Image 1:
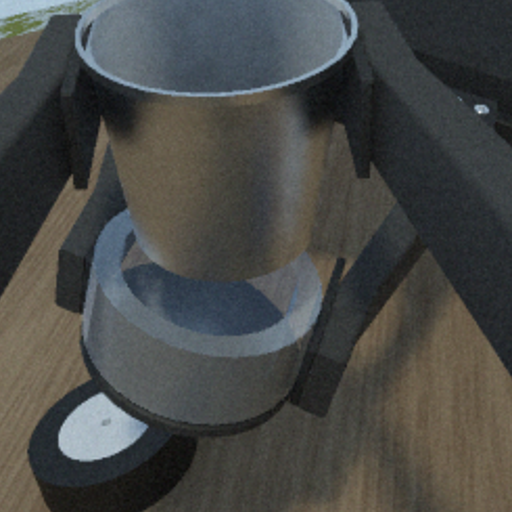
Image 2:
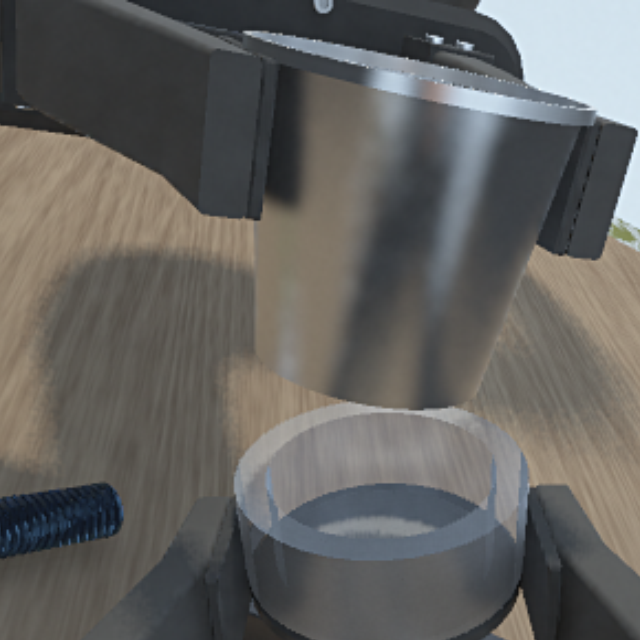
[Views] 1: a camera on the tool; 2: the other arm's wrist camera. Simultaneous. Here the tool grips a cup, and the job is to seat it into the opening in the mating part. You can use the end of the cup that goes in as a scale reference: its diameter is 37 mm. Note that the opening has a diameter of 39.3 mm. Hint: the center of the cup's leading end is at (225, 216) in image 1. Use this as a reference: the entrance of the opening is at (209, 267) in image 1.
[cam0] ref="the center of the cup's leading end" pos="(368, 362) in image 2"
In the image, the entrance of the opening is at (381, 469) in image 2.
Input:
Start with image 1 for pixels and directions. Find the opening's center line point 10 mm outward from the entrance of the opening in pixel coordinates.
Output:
(219, 230)

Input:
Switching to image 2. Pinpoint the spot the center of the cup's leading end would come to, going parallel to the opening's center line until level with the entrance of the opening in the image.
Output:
(373, 454)

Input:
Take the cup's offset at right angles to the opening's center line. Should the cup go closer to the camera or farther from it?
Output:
Closer

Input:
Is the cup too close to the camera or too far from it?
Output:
Too far

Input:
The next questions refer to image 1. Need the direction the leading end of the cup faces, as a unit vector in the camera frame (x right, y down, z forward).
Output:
[0.04, 0.88, 0.47]

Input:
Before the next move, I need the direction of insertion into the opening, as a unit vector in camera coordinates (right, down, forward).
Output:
[-0.20, 0.88, 0.43]

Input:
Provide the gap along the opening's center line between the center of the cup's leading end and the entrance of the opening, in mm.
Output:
17.6 mm

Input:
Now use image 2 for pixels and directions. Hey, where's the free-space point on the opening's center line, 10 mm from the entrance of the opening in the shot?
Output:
(378, 418)

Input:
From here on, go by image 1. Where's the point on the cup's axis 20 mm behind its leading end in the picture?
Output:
(221, 133)

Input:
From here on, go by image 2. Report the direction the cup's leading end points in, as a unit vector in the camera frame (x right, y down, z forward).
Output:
[-0.19, 0.85, 0.48]

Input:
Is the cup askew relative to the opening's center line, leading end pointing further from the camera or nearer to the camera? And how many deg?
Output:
nearer, 7 degrees

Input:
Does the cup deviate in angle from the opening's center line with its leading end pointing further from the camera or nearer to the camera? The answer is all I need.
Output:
nearer

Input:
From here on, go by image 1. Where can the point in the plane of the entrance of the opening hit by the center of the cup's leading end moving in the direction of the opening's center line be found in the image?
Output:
(208, 283)

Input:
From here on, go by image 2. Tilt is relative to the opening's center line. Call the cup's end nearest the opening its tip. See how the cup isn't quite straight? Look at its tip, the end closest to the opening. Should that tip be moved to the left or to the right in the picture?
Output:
Right

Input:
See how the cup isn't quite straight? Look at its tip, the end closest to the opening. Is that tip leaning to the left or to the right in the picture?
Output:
Left
